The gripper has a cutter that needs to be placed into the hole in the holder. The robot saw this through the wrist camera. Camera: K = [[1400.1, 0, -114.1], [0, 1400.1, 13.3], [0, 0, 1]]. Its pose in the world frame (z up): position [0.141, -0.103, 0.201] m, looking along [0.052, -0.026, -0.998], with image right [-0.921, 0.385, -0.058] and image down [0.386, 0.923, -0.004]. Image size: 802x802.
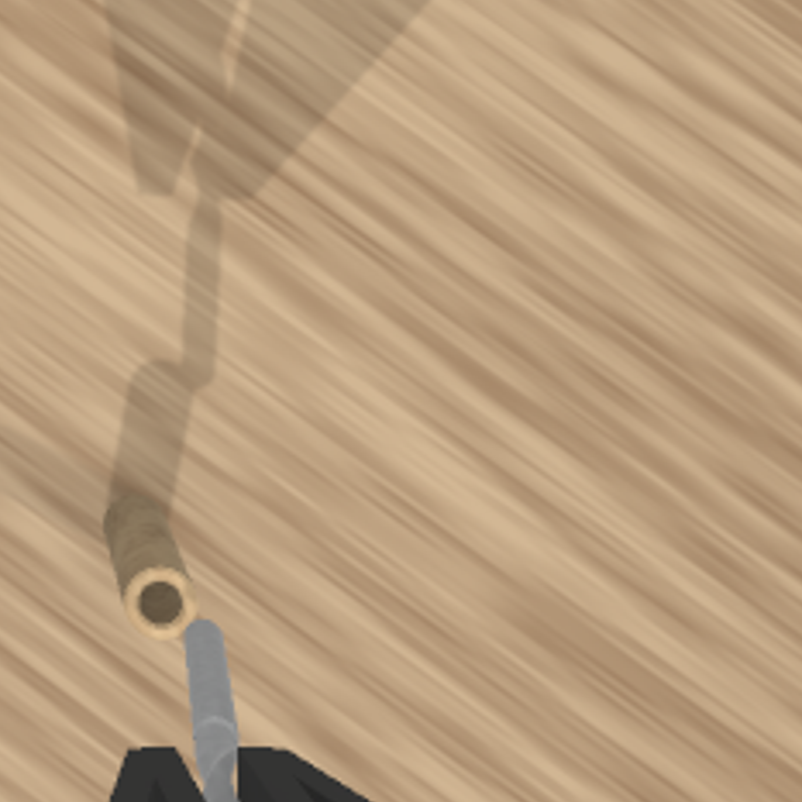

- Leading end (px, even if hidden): (203, 636)
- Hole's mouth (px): (161, 604)
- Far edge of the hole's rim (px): (168, 625)
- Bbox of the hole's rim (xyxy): [139, 583, 182, 626]
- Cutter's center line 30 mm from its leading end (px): (219, 766)
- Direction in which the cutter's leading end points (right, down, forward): [0.17, 0.01, 0.99]
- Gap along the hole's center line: 5.1 mm
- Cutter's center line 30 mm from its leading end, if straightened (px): (254, 771)
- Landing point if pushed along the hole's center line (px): (196, 618)
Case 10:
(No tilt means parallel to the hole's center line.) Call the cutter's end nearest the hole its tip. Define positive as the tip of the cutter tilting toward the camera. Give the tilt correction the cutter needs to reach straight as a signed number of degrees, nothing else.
3
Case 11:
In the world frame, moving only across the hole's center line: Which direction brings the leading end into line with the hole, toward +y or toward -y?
-y
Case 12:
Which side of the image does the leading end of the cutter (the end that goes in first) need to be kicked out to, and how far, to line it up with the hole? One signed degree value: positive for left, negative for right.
6°
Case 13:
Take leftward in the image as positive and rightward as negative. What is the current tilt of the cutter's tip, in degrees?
-6°
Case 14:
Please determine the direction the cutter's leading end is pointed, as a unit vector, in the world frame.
[-0.10, 0.05, -0.99]
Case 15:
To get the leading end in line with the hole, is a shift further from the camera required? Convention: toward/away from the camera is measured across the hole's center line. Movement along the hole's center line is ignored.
No
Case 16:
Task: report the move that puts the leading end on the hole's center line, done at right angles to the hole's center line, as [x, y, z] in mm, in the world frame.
[3.3, -3.1, 0.0]
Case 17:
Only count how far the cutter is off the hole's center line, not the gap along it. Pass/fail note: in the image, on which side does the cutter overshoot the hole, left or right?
Right
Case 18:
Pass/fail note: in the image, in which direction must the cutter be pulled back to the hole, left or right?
Left
